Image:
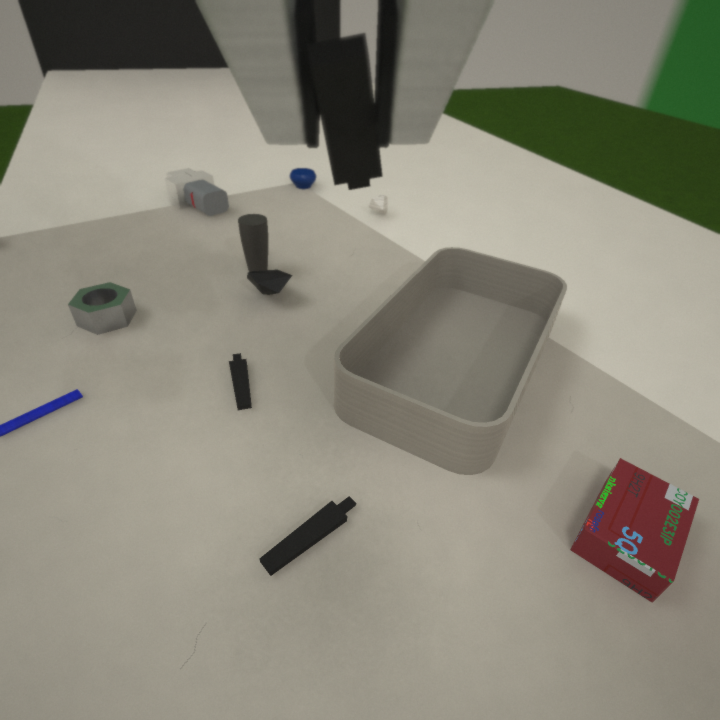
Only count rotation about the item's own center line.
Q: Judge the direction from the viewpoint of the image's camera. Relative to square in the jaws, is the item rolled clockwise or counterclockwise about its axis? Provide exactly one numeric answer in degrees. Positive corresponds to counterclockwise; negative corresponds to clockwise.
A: 8
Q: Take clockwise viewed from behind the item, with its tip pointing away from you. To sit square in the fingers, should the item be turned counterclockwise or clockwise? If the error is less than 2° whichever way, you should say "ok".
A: Clockwise
